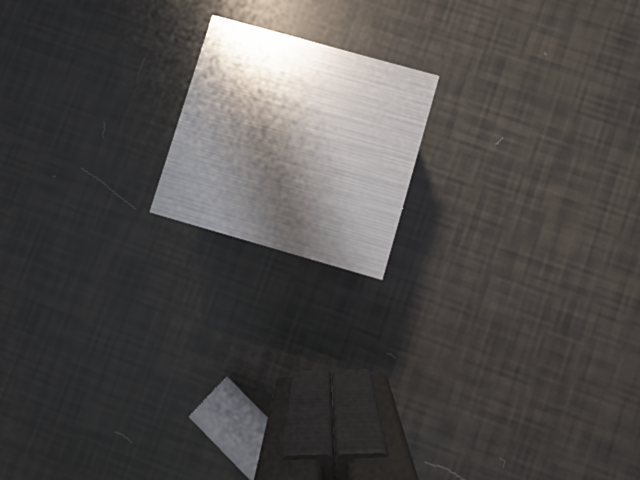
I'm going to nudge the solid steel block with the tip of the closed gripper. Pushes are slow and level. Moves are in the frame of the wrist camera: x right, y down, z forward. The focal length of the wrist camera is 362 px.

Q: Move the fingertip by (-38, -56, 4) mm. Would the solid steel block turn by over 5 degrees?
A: Yes.
